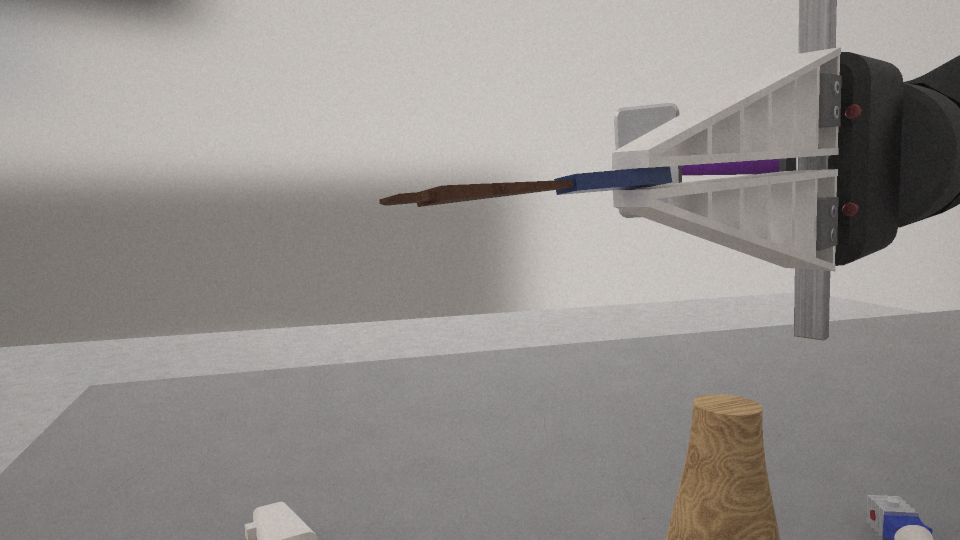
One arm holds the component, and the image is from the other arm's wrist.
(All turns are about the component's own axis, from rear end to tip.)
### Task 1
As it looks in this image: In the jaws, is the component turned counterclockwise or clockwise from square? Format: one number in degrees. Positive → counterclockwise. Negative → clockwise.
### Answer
+9

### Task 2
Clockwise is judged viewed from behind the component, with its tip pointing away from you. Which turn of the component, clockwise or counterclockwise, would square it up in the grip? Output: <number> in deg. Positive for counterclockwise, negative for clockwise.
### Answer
+9
